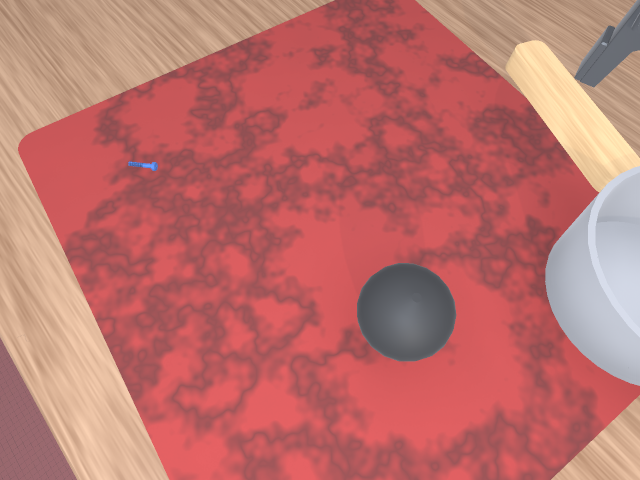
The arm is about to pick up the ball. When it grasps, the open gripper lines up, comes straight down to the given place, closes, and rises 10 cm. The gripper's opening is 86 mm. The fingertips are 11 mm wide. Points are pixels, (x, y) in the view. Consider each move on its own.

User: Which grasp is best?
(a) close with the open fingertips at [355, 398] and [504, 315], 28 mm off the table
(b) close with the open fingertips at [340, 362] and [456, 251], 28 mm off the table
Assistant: (b)

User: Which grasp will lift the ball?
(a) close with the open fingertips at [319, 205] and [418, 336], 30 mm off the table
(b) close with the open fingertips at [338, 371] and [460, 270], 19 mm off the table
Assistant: (b)

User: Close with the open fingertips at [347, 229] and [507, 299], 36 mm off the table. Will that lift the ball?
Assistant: No.

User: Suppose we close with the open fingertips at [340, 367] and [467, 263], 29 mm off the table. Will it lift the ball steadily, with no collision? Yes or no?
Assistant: Yes

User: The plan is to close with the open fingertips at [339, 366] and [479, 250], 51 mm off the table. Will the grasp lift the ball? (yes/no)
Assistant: no

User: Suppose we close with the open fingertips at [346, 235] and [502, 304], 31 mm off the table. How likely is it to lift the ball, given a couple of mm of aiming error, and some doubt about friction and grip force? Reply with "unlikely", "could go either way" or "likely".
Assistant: unlikely

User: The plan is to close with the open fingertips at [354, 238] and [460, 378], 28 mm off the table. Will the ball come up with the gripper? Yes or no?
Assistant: Yes

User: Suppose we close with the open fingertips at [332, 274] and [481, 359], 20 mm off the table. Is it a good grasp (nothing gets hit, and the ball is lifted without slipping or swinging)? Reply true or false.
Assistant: true

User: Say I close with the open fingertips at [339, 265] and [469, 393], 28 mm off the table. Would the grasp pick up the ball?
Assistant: Yes.
